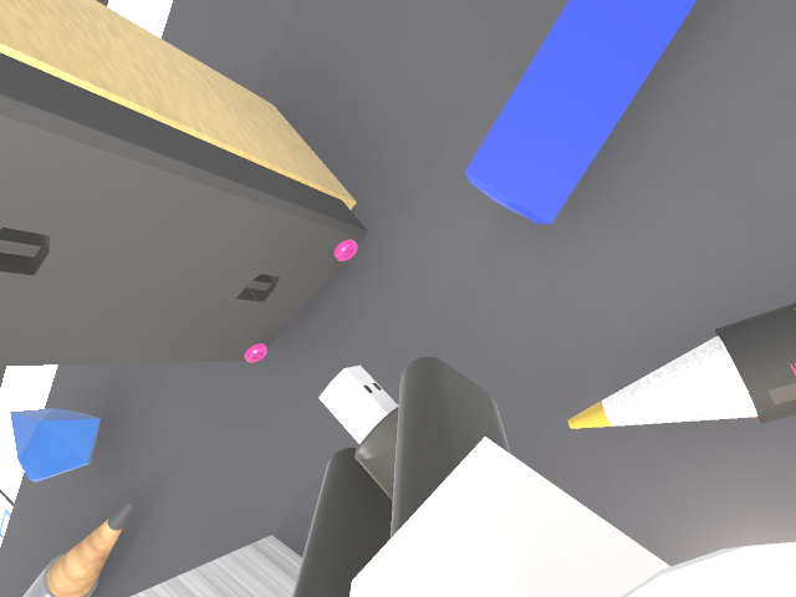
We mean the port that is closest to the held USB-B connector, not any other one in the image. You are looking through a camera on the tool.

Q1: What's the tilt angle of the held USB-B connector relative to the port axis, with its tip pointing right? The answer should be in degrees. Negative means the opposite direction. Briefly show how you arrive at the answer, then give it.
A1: Tip at [340, 380]
10 mm back along its center line: [376, 419]
If it were straight, that would be at [370, 423]
The difference has a component of 7.4 px right
At about 5.67 px/mm, that's 7.4 / 5.67 = 1.3 mm
Its rear end leans asin(1.3 / 10) = 7° that way, so its tip points left
So: -7
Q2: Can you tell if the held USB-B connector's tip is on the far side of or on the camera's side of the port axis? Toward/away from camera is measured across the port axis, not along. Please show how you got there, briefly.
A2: Tip at [340, 380], port at [260, 288]
Gap along the axis ≈ 29.8 mm
Pushed straight in, it lands at [264, 269]
Its miss has a component of 14.0 px towards the camera
Scale that way ≈ 2.59 px/mm
Offset = 14.0 / 2.59 = 5.4 mm
So: camera's side
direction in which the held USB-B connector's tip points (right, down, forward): [-0.68, -0.64, 0.35]
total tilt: 8°
